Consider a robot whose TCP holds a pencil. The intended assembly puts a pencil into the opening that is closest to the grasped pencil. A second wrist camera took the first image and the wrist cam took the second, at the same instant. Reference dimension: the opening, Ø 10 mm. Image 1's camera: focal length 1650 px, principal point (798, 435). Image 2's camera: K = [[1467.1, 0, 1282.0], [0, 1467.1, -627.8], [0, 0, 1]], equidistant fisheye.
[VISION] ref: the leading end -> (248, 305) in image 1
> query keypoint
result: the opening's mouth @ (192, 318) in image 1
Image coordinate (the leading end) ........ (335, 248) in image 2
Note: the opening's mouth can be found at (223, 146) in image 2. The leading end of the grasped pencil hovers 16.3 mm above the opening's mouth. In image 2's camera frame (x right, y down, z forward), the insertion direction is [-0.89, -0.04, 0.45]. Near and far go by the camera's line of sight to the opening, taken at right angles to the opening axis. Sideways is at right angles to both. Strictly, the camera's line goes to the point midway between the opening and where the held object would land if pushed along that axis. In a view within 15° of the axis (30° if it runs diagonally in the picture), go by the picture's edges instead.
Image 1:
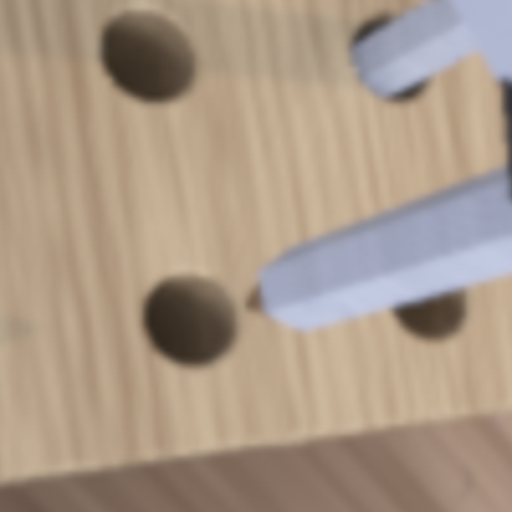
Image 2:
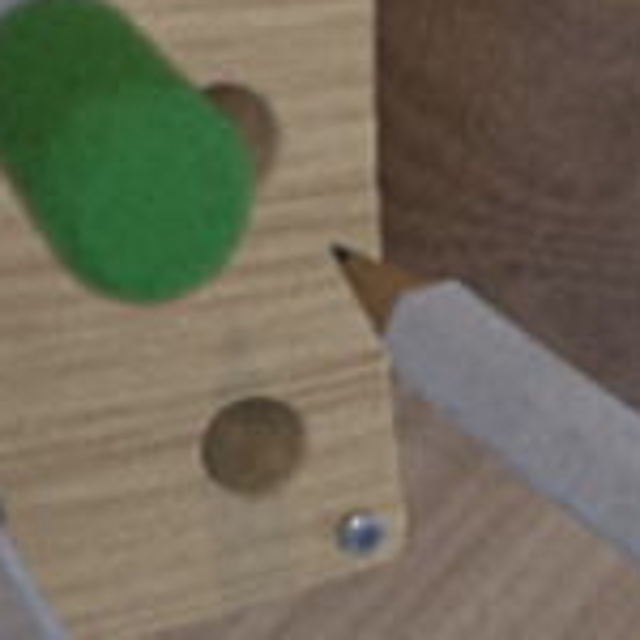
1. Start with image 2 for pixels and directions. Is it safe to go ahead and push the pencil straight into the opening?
Yes. It's lined up and straight, so slide it straight in.

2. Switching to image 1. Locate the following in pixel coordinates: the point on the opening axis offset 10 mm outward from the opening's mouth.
(227, 306)

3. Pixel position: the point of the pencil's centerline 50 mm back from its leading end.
(500, 221)

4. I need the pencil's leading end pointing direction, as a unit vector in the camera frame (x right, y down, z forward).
[-0.63, 0.06, 0.77]

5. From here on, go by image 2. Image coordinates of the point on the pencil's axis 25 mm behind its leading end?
(565, 438)

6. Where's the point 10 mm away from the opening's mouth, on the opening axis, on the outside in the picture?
(283, 205)

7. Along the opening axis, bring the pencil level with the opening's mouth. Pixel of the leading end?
(231, 149)

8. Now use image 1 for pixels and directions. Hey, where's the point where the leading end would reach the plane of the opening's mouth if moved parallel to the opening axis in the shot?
(190, 325)
